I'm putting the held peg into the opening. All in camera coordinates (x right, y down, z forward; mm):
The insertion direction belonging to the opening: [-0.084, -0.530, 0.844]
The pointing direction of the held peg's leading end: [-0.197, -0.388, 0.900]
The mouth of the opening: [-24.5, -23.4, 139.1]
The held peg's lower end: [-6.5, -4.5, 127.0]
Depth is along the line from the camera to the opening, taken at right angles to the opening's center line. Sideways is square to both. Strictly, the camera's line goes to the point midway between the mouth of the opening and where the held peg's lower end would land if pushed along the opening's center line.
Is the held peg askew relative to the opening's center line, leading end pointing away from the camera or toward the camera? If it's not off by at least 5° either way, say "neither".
away
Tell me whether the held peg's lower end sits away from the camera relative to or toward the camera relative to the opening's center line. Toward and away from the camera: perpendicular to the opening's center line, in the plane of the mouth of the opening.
away
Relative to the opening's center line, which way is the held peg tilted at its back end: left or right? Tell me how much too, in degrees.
right, 5.8°
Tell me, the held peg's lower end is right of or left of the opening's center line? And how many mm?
right, 17.1 mm
